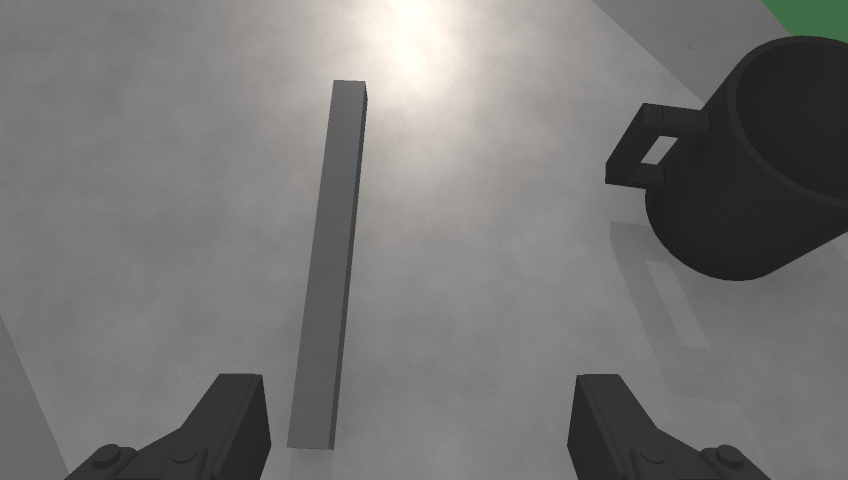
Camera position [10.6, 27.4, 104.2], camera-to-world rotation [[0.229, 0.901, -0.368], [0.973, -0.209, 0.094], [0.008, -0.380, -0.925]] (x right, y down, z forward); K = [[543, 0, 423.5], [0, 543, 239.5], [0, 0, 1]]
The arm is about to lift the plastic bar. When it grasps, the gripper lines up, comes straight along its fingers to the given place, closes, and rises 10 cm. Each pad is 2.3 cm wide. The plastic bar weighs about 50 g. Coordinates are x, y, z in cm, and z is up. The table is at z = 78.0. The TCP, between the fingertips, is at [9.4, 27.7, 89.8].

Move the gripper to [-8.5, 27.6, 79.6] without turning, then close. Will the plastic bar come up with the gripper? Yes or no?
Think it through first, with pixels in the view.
Open fingertips: [273, 96] and [413, 97]
Their height above the table: 1.6 cm
Way in: clear.
The fingers overlap it by 1.2 cm from their tips.
Width at the pads: 1.7 cm
Once gripped, the pads press on it head-on.
Weight: about 50 g
Center of mass: [333, 245]
The pads can hold that.
Answer: Yes

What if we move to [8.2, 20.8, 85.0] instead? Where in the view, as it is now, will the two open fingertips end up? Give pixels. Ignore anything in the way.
[92, 436] and [325, 436]

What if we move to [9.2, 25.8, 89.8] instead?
[189, 420] and [496, 421]

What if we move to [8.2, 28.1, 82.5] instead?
[322, 392] and [521, 393]

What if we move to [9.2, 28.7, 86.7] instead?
[325, 404] and [574, 404]
